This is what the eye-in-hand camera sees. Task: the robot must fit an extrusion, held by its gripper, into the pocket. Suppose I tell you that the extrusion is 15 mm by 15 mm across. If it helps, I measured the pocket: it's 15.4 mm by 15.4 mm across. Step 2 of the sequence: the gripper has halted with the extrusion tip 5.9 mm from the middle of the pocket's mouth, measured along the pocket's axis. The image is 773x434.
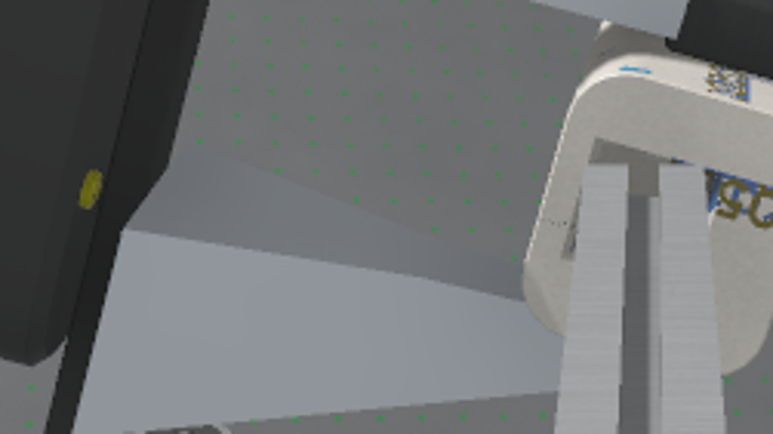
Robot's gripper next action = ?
Swing the extrusion's tail end 3° left, pivoting on its tip. Roll it 16° clockwise, as seen from its tail end. Shift the extrusion 2 mm to the far side. Then push it straight in.

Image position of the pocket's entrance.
(642, 217)

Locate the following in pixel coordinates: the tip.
(643, 220)

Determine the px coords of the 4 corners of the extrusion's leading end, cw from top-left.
(584, 164), (703, 164), (702, 276), (584, 275)

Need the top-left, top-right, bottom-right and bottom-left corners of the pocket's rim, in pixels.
(601, 146), (715, 180), (682, 288), (569, 255)

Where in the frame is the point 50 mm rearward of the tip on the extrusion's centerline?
(641, 389)

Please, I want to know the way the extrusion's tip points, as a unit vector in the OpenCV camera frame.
[0.03, -0.26, 0.97]

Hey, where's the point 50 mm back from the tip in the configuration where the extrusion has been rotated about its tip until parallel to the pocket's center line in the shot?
(614, 374)

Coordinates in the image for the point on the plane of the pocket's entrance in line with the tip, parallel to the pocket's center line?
(646, 206)
